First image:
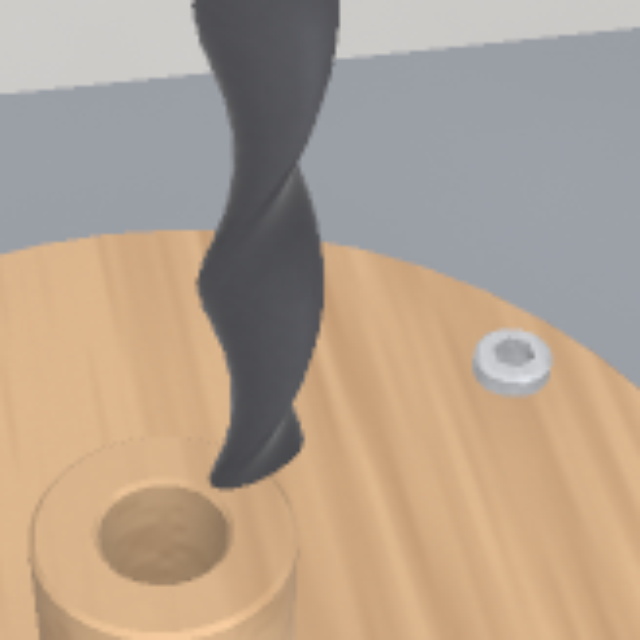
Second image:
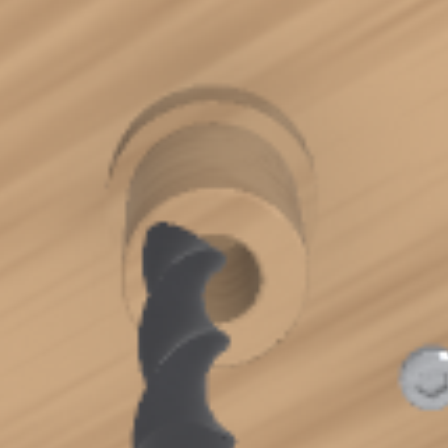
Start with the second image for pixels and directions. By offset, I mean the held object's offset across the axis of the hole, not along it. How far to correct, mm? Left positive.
-2.7 mm
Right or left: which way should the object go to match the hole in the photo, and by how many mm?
Right, 2.7 mm
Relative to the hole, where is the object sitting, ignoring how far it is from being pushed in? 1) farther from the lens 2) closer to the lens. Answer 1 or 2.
2
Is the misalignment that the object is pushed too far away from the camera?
No
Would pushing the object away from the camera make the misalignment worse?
No
